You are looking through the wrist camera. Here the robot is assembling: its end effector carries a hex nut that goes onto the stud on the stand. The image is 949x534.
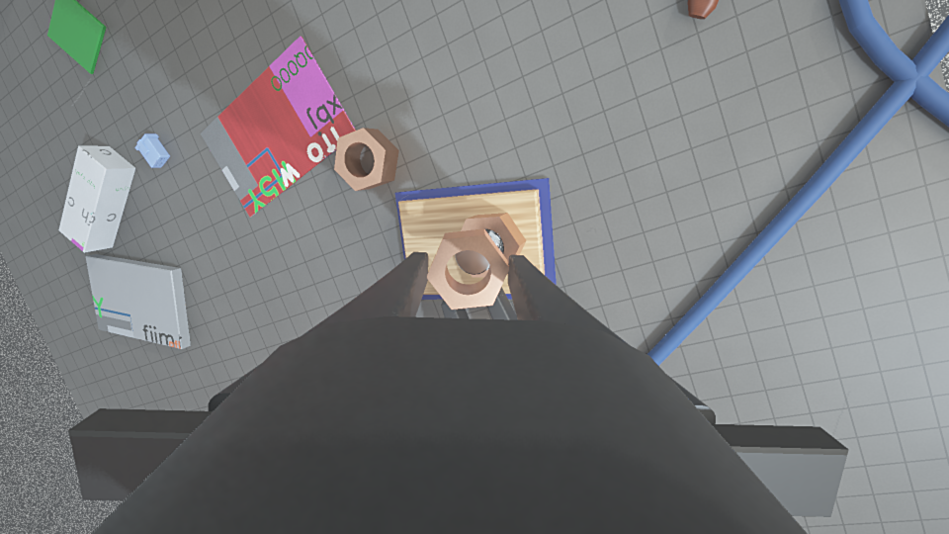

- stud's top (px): (472, 255)
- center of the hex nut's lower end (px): (468, 263)
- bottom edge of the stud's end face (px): (473, 273)
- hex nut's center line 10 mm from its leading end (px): (468, 270)
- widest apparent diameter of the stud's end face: 37 px
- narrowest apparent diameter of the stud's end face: 34 px
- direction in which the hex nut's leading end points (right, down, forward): [-0.01, -0.24, 0.97]
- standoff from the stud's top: 5.5 mm
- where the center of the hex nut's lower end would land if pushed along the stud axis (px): (472, 260)
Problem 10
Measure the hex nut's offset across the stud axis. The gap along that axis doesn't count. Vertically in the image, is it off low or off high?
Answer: Low
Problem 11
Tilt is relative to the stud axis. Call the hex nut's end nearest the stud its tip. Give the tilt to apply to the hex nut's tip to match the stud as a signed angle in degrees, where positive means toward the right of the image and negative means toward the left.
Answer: +19°
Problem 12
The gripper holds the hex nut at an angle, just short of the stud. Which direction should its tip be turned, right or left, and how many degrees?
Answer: Right, 19 degrees
